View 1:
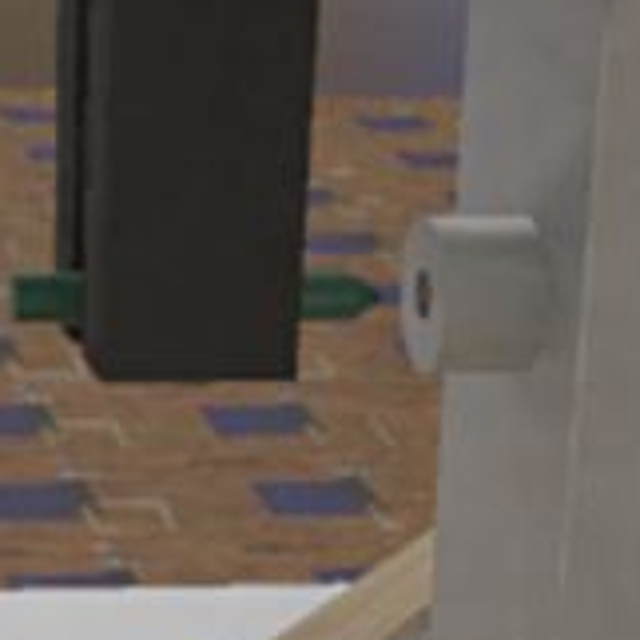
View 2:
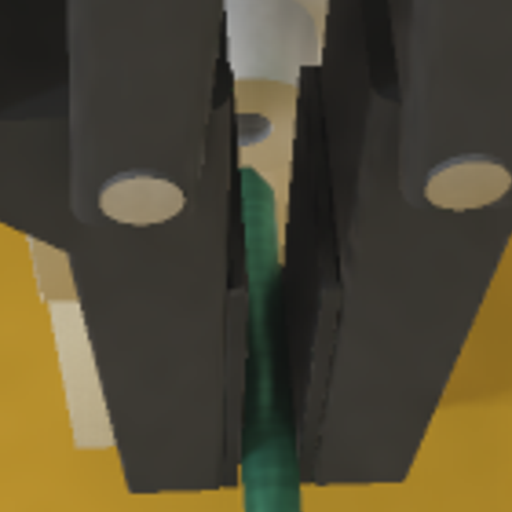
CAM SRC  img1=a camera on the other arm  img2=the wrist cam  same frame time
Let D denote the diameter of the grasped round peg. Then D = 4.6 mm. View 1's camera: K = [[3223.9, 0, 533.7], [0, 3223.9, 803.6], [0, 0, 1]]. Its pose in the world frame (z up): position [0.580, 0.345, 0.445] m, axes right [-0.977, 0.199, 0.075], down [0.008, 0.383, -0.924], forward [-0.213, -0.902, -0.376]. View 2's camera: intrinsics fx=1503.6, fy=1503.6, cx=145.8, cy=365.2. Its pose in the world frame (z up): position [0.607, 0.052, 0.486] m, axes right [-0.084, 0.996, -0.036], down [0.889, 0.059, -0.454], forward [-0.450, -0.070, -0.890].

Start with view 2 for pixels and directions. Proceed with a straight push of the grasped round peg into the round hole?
Yes. It's lined up and straight, so guide it straight in.
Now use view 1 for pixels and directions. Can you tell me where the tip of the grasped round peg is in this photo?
(379, 297)
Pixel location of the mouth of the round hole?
(423, 295)
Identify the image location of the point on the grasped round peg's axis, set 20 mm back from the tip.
(170, 297)
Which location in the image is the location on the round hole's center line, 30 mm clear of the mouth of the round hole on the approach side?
(109, 295)
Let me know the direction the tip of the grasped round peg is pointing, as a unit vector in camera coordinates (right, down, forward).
[0.95, -0.05, 0.32]
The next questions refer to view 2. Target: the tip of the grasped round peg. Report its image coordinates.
(246, 169)
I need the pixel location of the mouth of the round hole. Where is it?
(244, 129)
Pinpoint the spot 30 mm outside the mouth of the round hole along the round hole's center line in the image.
(267, 430)
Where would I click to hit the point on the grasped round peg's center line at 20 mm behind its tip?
(262, 368)
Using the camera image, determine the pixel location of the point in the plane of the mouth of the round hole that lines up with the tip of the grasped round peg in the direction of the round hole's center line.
(243, 130)
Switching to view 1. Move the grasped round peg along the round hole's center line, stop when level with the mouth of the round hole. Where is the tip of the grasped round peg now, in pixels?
(422, 296)
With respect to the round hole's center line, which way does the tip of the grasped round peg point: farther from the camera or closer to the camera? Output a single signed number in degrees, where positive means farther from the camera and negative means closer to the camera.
0
